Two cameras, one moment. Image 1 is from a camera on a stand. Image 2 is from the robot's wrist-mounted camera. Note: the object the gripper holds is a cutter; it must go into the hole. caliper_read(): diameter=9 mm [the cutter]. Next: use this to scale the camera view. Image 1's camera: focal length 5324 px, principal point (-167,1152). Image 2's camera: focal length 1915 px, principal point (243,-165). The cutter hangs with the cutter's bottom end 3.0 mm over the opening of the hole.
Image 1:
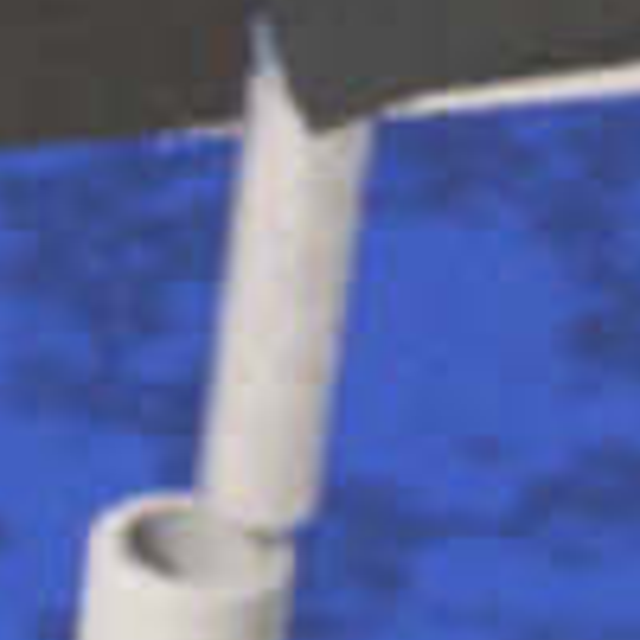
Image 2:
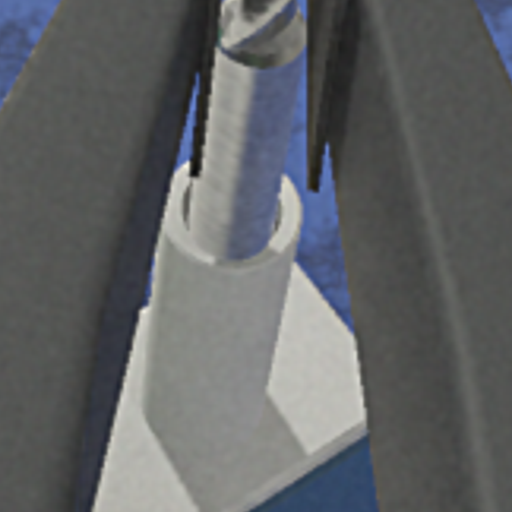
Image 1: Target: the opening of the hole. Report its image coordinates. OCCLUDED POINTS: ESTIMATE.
(193,543)
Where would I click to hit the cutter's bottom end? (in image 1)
(254,507)
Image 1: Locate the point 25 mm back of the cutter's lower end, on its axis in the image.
(296,204)
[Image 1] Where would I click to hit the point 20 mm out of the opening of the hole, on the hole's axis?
(223,304)
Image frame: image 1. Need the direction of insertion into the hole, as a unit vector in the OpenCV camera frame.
[-0.07, 0.80, 0.60]
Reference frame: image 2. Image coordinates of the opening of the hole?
(232,208)
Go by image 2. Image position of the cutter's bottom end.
(230,227)
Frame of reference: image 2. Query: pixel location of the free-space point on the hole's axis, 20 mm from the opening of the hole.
(249,99)
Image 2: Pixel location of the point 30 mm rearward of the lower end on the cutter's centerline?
(255,55)
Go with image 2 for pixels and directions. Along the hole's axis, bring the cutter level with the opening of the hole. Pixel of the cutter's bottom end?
(228,243)
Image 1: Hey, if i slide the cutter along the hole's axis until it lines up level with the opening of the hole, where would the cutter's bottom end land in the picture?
(249,542)
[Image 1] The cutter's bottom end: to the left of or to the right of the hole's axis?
Right
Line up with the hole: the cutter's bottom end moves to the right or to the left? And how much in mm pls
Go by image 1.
Left, 4 mm
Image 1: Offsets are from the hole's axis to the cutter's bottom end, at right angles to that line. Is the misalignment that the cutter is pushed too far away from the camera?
Yes
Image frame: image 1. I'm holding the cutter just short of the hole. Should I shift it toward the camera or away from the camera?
I should shift it toward the camera.
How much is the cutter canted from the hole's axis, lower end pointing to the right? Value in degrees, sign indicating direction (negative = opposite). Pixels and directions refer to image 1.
0
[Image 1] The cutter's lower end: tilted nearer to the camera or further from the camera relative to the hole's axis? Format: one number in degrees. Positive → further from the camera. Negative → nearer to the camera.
0
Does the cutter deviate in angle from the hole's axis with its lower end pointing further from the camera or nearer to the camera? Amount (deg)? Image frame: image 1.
0°
